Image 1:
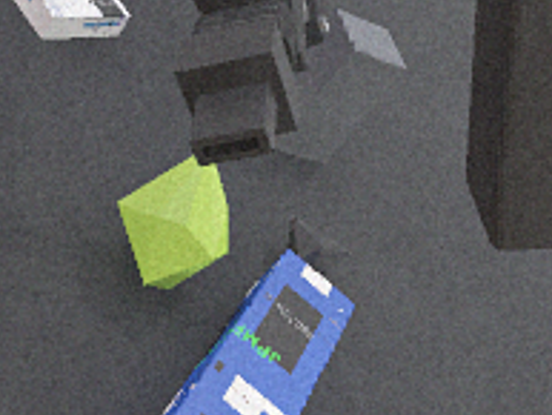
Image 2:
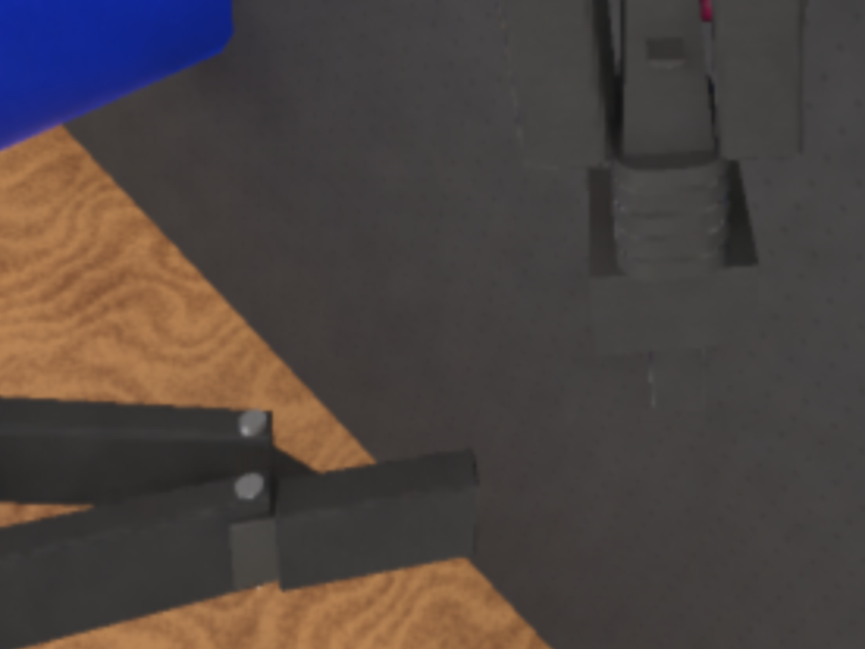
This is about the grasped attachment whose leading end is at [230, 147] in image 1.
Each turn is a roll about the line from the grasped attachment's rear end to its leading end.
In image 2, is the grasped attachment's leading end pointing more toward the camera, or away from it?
away
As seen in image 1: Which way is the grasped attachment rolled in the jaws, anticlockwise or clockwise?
clockwise
